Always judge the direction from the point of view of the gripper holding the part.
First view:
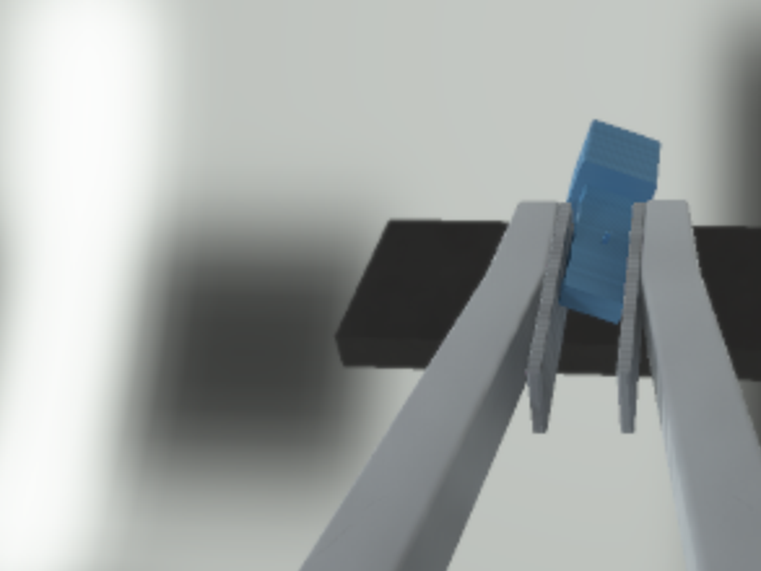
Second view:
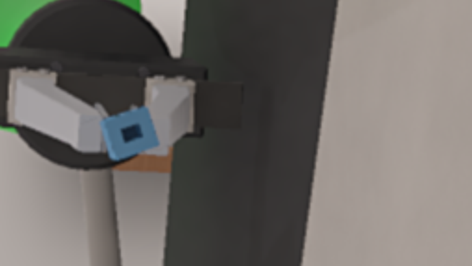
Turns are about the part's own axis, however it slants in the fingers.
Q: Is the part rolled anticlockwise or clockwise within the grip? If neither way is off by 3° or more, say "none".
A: Clockwise
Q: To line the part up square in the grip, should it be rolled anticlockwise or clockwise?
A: Anticlockwise
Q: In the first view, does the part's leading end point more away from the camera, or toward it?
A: Away
